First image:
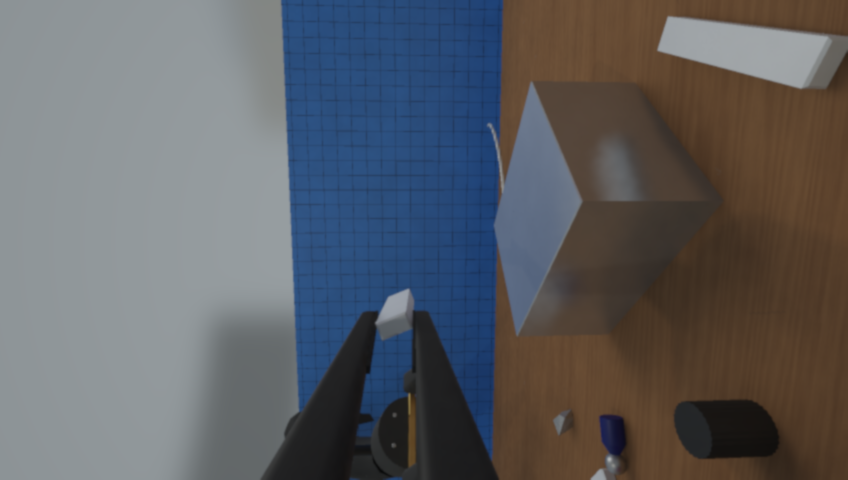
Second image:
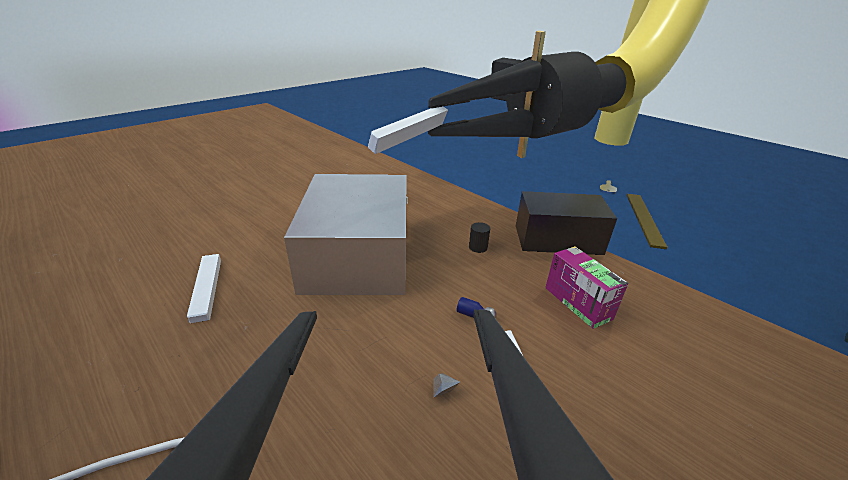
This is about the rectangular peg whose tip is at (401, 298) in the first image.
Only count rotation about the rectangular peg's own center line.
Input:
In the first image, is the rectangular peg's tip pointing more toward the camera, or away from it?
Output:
away
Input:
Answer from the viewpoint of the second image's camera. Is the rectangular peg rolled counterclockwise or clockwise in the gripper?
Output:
clockwise
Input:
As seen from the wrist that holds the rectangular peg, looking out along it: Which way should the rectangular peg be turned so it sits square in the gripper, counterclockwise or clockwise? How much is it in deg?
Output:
clockwise, 22 degrees
